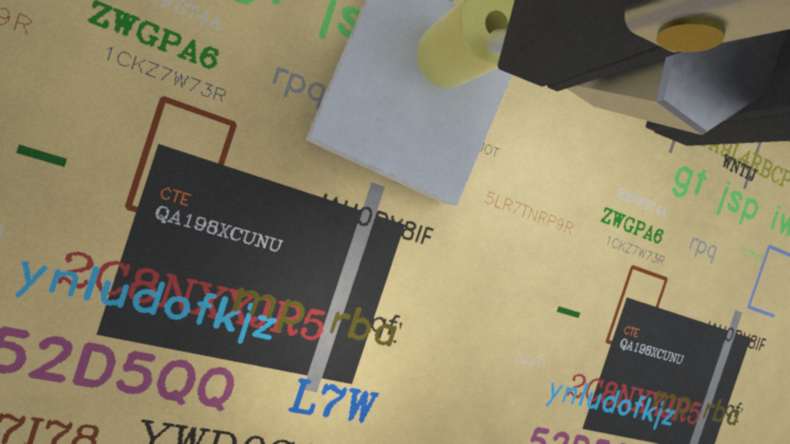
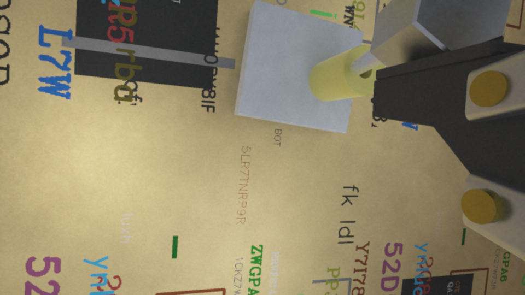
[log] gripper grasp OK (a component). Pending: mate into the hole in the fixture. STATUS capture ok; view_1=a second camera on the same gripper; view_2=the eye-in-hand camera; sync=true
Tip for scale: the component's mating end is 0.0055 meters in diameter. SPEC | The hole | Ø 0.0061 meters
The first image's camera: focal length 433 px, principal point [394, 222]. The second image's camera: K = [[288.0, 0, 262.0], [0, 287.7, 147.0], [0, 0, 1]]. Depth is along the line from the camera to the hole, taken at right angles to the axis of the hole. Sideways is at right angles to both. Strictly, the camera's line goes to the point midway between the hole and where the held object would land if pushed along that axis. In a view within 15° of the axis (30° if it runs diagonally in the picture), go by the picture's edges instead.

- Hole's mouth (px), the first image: [496, 23]
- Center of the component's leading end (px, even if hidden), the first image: [496, 42]
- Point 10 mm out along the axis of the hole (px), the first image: [520, 8]
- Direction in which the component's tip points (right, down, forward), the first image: [-0.22, -0.40, 0.89]
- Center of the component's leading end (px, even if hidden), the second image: [357, 67]
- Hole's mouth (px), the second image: [365, 70]
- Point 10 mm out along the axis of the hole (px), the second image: [382, 65]
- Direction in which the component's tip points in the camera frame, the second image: [0.04, -0.10, 0.99]
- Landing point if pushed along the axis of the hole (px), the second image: [352, 68]
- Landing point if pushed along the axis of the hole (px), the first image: [490, 45]
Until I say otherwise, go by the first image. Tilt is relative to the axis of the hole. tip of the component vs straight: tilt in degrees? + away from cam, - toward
+12.3°
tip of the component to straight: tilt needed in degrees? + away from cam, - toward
-12.3°
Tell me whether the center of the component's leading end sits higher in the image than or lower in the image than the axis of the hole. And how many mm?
3.5 mm lower
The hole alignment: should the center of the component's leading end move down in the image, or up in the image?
Up
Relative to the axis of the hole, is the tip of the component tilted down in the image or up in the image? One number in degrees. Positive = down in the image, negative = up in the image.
-12.9
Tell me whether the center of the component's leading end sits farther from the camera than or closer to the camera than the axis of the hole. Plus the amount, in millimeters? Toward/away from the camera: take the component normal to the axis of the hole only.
4.1 mm closer
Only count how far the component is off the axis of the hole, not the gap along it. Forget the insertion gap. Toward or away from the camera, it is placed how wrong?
Too much toward the camera
